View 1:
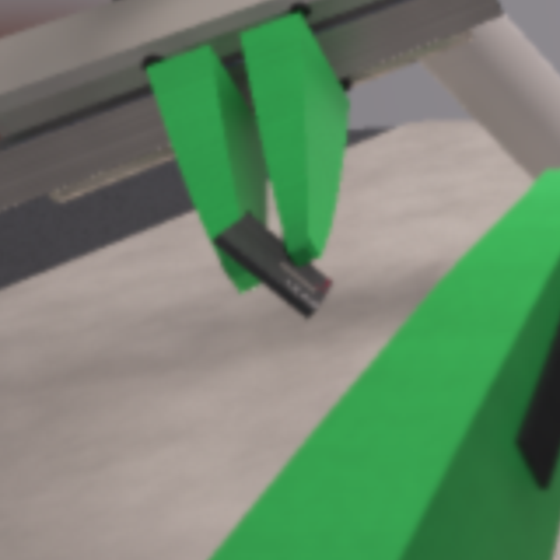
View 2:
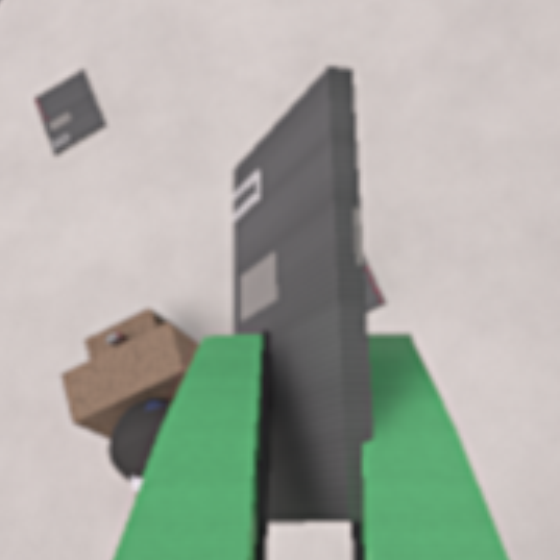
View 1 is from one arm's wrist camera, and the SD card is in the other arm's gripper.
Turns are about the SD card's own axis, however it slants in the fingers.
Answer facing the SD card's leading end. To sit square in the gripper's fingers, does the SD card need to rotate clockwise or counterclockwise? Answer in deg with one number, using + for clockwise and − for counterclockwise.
+21.5
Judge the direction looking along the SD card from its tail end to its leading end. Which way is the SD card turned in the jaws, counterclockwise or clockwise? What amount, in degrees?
21.5° clockwise
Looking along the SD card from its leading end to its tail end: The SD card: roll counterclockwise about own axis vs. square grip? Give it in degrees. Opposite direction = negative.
+21.5
